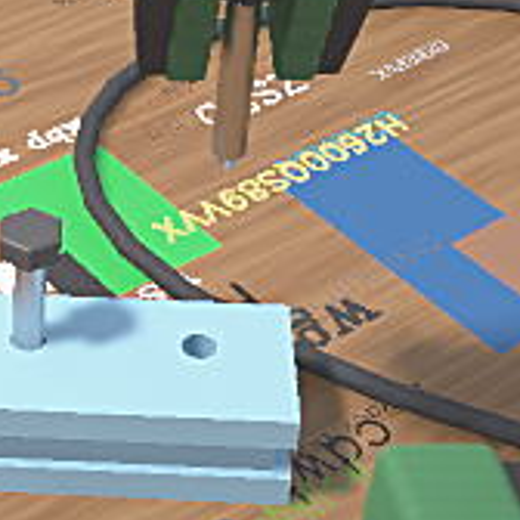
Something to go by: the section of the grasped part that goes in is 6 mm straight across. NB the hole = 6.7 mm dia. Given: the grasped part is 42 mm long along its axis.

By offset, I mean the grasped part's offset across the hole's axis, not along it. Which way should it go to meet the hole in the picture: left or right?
Left
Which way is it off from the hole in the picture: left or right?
Right
